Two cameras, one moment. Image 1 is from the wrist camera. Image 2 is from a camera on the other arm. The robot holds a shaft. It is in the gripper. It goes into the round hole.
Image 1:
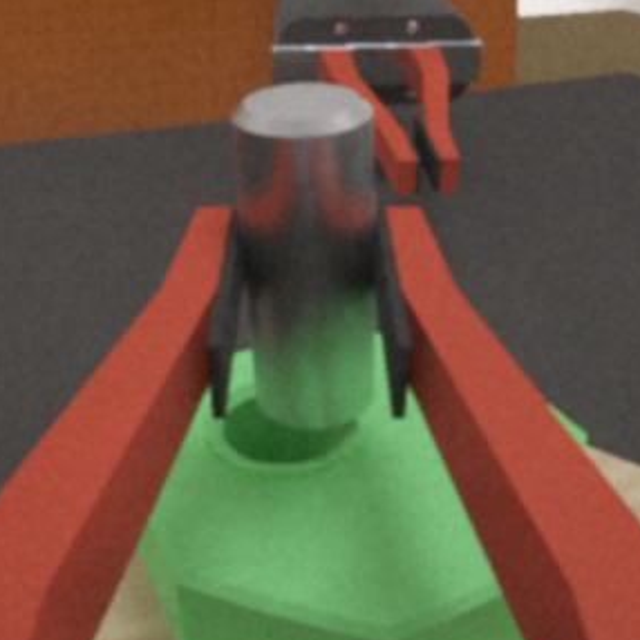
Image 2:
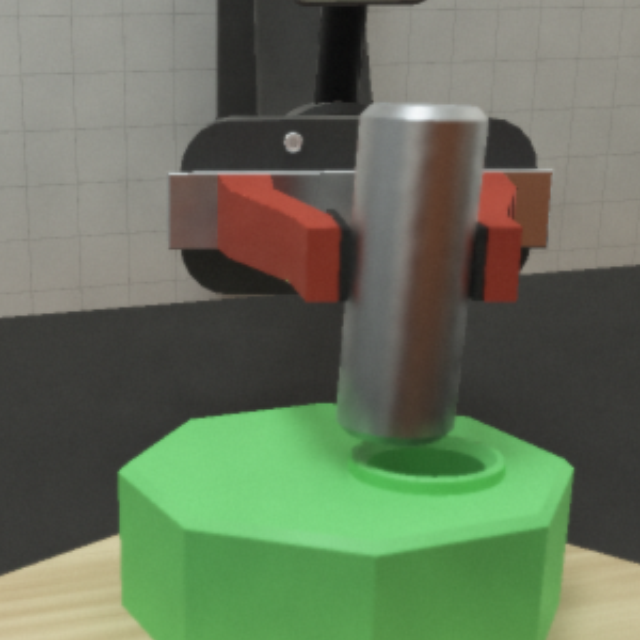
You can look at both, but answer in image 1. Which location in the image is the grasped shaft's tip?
(315, 399)

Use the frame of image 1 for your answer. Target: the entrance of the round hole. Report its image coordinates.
(280, 418)

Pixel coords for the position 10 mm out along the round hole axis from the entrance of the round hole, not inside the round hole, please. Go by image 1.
(280, 377)

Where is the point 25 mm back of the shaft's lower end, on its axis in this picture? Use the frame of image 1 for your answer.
(310, 288)

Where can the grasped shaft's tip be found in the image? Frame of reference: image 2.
(393, 432)

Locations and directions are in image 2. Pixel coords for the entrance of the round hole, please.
(426, 455)

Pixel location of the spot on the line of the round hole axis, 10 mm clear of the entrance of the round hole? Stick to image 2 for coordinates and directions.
(429, 404)

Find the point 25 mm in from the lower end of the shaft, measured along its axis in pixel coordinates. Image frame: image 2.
(406, 301)

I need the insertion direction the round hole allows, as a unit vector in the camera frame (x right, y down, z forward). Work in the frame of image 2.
[0.02, 0.93, 0.37]

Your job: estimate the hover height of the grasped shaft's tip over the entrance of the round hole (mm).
4.7

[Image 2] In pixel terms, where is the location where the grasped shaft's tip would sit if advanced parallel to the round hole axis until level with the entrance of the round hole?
(392, 455)

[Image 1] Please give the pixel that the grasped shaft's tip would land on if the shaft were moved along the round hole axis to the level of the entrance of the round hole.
(315, 417)

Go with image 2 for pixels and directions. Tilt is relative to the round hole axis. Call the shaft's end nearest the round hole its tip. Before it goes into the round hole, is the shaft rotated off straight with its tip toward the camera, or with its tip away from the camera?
It's rotated with its tip toward the camera.

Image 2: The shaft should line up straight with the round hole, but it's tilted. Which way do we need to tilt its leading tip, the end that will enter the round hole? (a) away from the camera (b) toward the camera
a

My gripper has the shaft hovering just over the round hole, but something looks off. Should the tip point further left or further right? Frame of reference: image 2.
Further right.

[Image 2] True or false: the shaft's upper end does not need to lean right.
true

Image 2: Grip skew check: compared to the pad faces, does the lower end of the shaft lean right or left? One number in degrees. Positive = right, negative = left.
-2.3

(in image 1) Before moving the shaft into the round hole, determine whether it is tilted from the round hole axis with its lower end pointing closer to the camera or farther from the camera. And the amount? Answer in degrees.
1.3° farther
